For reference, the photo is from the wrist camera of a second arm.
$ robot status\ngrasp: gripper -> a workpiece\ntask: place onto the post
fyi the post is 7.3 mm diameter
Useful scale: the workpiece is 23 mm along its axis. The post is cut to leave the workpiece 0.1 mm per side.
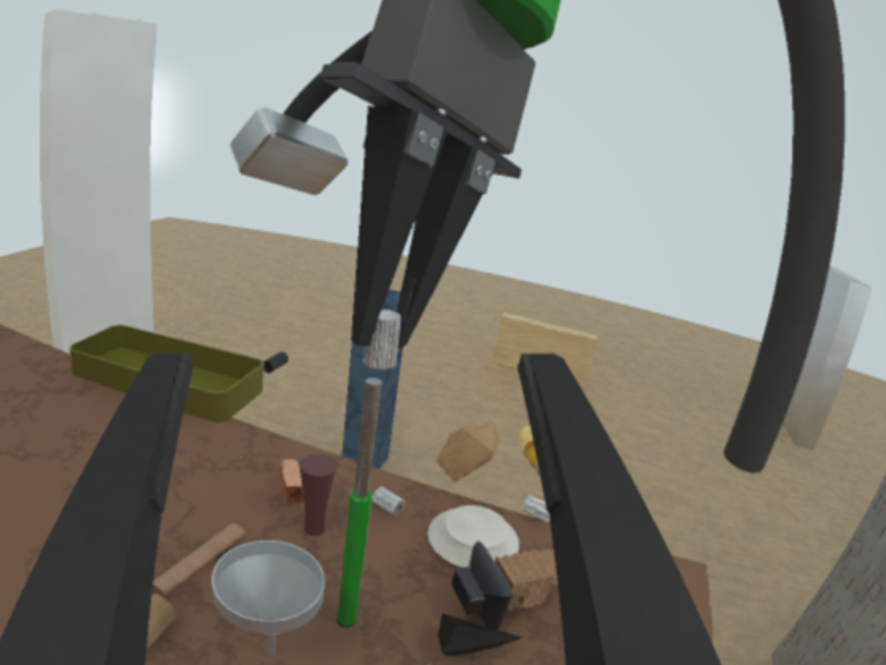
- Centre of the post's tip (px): (373, 381)
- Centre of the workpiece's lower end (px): (379, 362)
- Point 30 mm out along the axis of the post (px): (380, 319)
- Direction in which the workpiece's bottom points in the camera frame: [-0.06, 0.92, 0.38]

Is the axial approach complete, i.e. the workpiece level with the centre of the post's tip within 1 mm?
No
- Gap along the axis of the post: 10.0 mm
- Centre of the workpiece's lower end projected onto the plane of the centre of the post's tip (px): (377, 382)

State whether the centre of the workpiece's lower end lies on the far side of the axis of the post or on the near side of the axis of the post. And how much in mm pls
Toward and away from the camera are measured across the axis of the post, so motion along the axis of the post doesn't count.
Near side, 0.8 mm

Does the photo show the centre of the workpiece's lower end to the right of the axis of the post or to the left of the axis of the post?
Right

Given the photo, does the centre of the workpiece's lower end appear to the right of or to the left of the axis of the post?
Right
